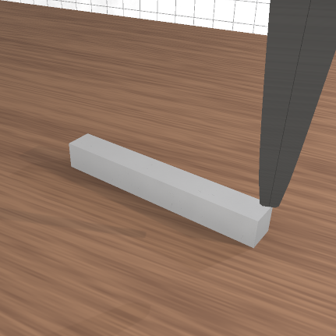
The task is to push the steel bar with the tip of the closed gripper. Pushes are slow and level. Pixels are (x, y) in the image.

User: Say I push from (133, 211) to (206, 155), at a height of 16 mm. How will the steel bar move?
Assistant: It slides, and turns counterclockwise by about 40° (seen from above).
